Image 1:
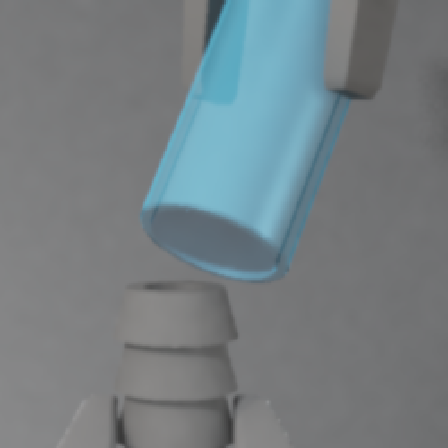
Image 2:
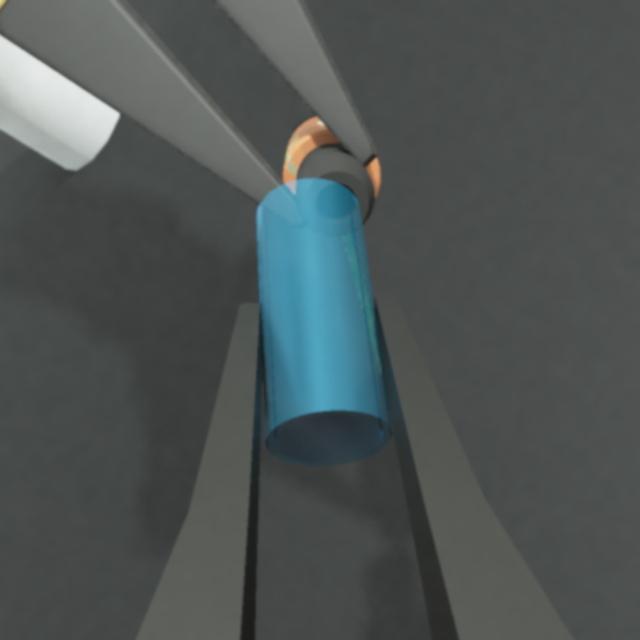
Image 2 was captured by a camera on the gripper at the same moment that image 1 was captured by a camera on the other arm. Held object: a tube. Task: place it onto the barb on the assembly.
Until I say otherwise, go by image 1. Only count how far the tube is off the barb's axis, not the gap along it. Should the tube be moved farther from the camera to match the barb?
Yes
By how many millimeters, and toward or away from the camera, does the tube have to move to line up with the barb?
3 mm away from the camera.
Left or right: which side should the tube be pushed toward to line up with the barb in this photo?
left
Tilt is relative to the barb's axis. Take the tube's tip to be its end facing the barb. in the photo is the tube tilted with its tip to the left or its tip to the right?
left
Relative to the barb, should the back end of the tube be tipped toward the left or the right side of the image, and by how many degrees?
Toward the left side, 20 degrees
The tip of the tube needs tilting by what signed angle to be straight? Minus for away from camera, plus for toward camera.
-29°
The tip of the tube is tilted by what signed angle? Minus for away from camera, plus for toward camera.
+29°
